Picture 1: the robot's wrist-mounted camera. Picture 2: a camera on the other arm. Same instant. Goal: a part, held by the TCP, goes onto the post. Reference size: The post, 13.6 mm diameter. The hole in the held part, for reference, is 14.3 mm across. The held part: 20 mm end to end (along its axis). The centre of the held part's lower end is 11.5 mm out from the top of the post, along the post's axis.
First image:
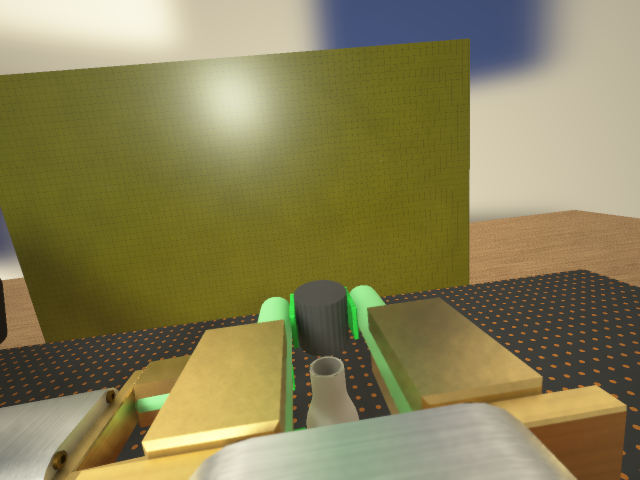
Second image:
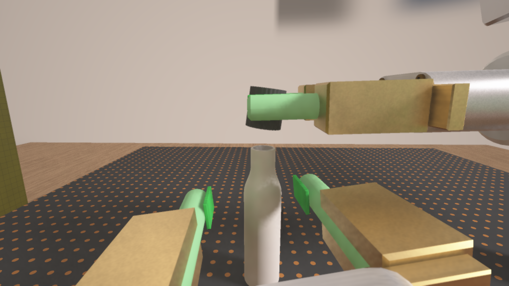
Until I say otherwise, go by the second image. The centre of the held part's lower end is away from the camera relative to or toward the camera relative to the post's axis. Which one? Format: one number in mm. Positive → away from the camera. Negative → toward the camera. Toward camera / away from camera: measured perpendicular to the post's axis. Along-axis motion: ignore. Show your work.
The second image: bottom at (263, 127), post at (263, 147)
The first image: bottom at (324, 339), post at (326, 366)
Let g be the gap along the axis, d the offset away from the second image's camera, and s the offset to the right in the second image
s ≈ -0.2 mm
In the second image it looks 11.2 mm out along the axis: 0.97 g + 0.23 d = 11.2
In the first image it looks 0.2 mm across the axis (right is positive): 1.0 d + 0.02 s = 0.2
Solving: g = 11.5 mm, d = 0.2 mm
Answer: 0.2
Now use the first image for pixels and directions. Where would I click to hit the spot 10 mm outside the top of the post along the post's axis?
(324, 343)
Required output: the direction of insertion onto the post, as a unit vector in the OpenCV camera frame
[0.10, 0.97, 0.22]
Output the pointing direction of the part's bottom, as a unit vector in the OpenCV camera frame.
[0.08, 0.94, 0.34]
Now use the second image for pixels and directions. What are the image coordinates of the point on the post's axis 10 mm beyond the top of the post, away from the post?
(263, 129)
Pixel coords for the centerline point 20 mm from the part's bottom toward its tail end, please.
(268, 89)
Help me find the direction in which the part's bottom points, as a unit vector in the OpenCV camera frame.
[-0.13, 0.97, 0.20]
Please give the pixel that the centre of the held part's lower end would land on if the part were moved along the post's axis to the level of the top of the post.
(262, 147)
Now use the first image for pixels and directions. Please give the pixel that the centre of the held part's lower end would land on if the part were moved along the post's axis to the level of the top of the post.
(327, 365)
